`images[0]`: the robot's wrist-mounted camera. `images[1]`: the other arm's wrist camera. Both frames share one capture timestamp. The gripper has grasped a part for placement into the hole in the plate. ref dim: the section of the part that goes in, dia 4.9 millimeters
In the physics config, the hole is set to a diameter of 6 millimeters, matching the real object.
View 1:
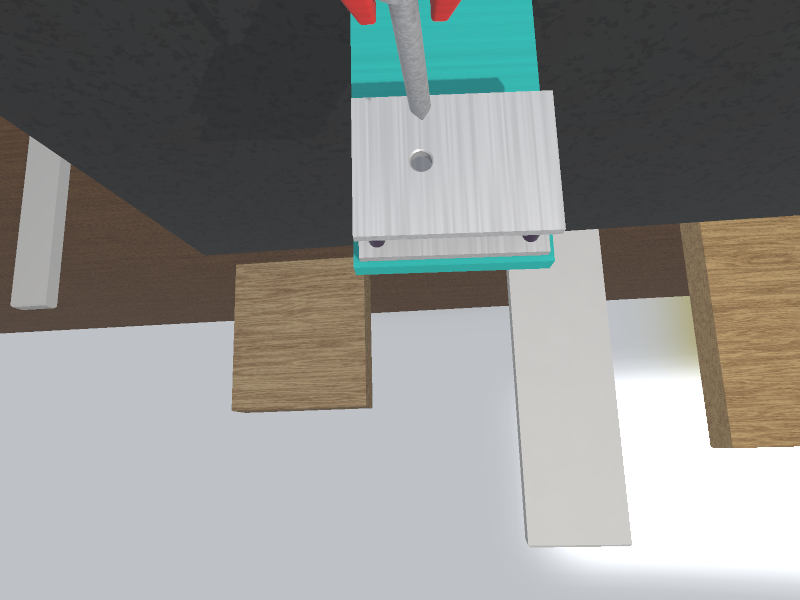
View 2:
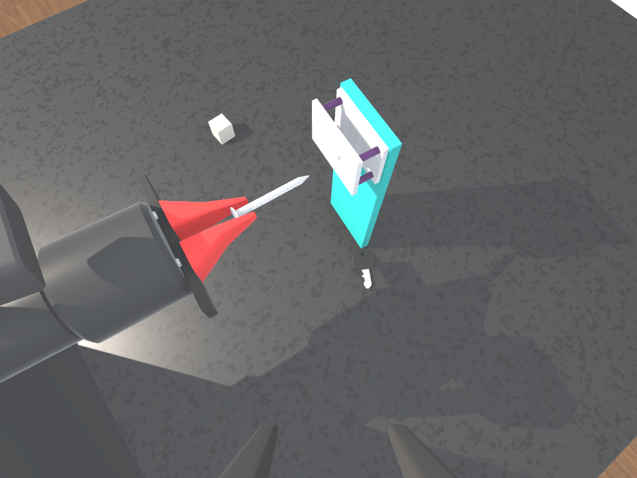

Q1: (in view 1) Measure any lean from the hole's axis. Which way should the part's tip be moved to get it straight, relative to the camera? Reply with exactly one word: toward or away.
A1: toward
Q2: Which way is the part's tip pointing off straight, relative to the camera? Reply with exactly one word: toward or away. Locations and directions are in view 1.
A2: away
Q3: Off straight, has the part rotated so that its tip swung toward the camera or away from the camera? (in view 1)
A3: Away from the camera
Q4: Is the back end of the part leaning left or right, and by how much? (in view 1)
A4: Left, 4°
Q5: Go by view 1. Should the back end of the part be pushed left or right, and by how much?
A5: Right, 4°
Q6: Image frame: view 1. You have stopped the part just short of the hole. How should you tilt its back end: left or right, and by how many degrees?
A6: Right, 4°
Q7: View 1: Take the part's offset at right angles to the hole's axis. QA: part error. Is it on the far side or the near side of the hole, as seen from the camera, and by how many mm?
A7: Near side, 0.7 mm
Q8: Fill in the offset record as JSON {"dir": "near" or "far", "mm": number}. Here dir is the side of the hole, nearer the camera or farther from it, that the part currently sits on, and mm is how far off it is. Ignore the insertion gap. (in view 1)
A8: {"dir": "near", "mm": 0.7}
